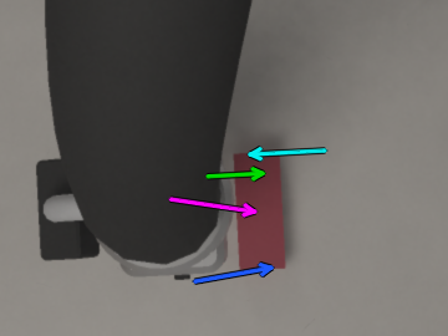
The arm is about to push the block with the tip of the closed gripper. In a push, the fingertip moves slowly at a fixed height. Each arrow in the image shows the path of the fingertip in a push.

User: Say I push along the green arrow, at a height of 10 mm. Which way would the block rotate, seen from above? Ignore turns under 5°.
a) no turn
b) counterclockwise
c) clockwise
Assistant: c
